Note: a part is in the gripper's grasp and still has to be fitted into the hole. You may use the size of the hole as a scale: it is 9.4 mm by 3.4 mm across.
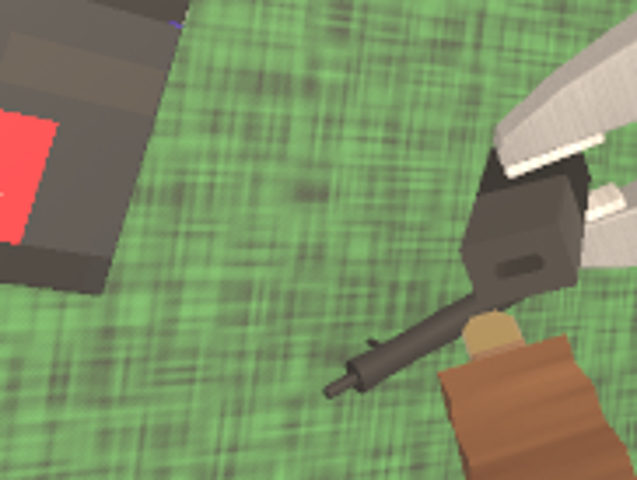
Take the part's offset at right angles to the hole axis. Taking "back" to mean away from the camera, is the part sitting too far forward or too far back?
too far forward

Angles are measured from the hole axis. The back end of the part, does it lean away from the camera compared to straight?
No

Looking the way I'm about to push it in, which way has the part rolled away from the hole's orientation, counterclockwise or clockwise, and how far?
Clockwise, 8°.

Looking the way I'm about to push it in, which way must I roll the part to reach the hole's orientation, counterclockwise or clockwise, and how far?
Counterclockwise, 8°.

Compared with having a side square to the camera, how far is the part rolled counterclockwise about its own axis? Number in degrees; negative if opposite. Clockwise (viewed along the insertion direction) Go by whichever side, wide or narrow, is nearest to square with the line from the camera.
-9

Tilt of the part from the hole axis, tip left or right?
left

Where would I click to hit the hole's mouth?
[518, 266]

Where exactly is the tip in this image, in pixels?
[484, 317]

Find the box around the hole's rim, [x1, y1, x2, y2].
[490, 252, 546, 280]

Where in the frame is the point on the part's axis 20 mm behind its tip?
[510, 382]

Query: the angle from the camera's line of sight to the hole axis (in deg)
32

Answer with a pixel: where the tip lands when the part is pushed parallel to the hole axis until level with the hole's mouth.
[506, 227]

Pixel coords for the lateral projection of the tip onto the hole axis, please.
[498, 361]

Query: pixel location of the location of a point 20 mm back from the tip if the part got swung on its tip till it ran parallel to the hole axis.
[464, 399]

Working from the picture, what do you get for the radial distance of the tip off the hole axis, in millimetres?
8.1
